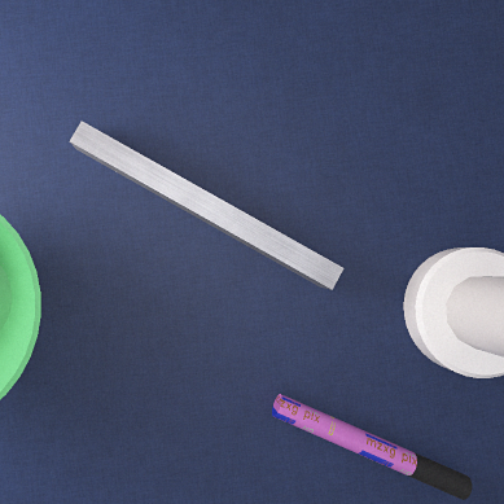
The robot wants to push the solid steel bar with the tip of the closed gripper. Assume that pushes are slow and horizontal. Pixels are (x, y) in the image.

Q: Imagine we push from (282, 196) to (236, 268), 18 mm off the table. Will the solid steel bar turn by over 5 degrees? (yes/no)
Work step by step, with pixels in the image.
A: In the image, it goes mostly down.
The center of mass is at (203, 206).
The push's line passes right of the center of mass.
Pushing down, right of the center of mass, turns it clockwise.
Answer: yes
